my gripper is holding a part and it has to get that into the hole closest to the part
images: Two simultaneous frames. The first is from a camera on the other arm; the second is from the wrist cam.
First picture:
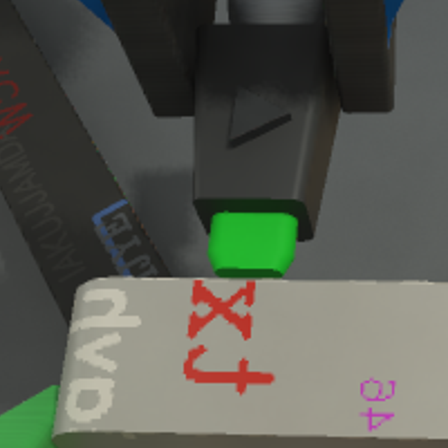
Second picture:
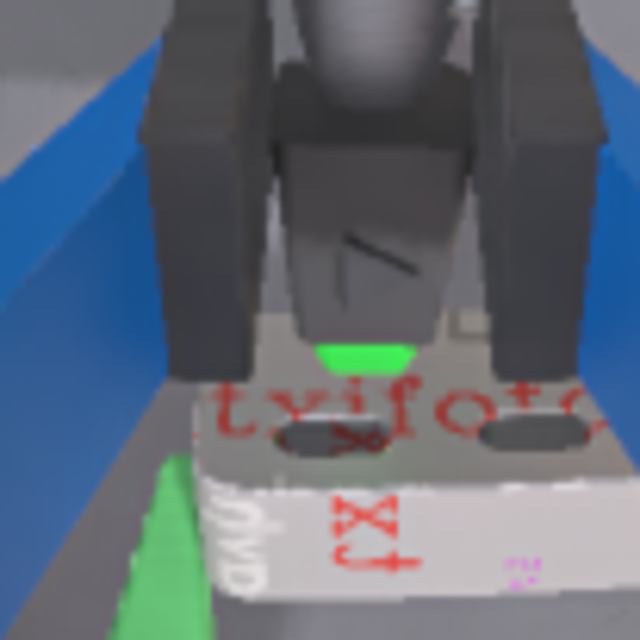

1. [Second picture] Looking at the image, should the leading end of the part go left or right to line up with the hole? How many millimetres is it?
3.1 mm left

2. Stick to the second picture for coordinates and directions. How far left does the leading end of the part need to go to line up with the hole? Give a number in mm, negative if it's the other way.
3.1

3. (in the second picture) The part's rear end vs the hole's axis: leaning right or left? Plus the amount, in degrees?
1.1 degrees right

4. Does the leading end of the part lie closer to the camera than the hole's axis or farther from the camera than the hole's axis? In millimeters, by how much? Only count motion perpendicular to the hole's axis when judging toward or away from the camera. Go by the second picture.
4.5 mm farther
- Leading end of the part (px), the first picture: [248, 274]
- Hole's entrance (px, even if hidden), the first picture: [210, 305]
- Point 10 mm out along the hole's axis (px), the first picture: [218, 228]
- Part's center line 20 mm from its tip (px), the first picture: [264, 132]
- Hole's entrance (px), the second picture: [333, 435]
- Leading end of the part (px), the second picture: [364, 363]
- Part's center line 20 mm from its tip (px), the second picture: [369, 206]
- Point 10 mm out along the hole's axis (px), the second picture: [333, 364]
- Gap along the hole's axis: 6.1 mm
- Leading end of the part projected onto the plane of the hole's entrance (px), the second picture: [363, 405]
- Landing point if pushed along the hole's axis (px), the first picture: [244, 321]
